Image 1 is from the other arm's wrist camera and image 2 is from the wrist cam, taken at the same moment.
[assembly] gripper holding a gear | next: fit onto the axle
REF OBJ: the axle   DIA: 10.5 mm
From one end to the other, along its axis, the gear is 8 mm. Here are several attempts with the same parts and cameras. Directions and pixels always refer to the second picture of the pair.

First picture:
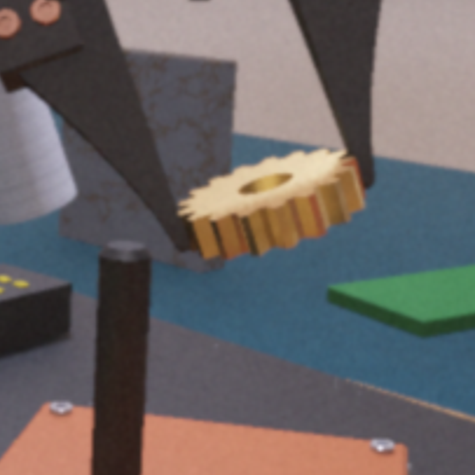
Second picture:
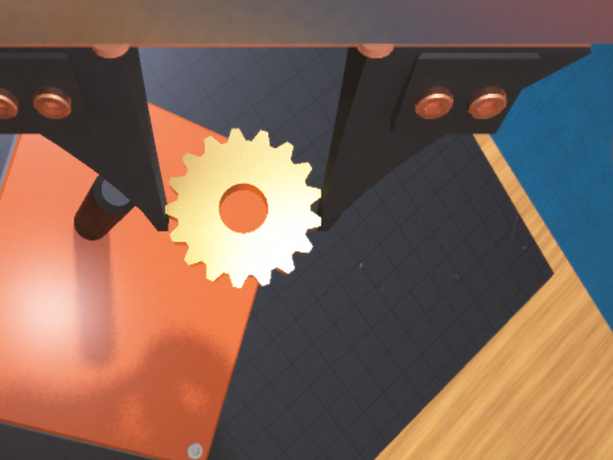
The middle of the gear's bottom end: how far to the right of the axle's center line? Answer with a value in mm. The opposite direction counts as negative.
28.3
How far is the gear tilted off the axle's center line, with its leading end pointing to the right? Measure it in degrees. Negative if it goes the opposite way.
21
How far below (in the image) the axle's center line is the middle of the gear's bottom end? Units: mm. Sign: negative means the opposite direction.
4.7

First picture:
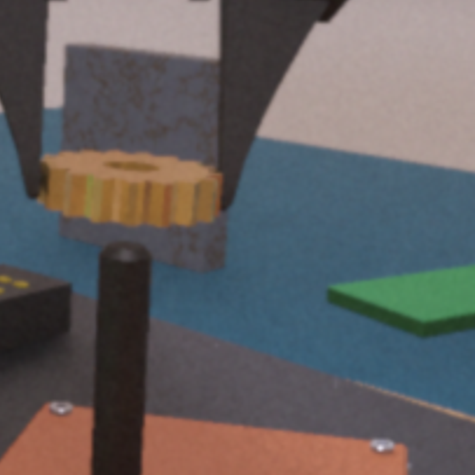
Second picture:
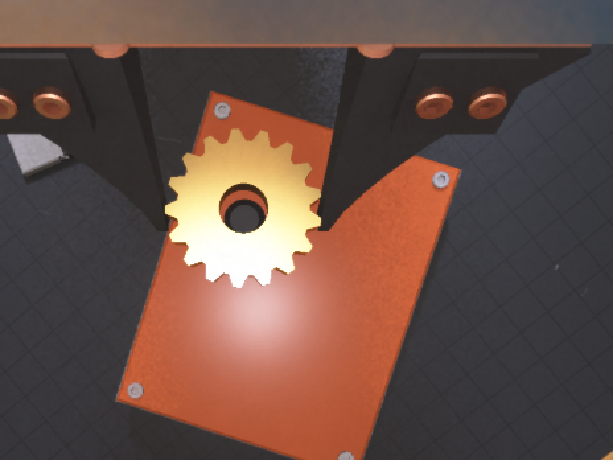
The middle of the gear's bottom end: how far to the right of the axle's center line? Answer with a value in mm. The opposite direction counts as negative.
0.1
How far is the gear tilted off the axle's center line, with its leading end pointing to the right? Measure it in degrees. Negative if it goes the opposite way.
-2
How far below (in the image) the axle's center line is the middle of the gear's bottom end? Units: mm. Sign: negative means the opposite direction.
-0.1
